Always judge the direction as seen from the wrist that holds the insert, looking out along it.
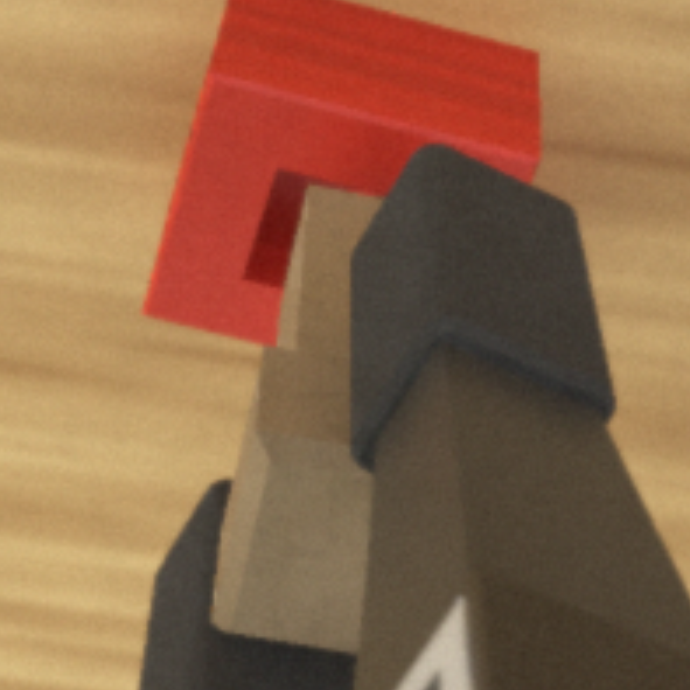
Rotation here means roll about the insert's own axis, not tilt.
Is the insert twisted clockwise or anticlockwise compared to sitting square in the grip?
anticlockwise
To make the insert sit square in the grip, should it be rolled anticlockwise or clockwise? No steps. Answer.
clockwise
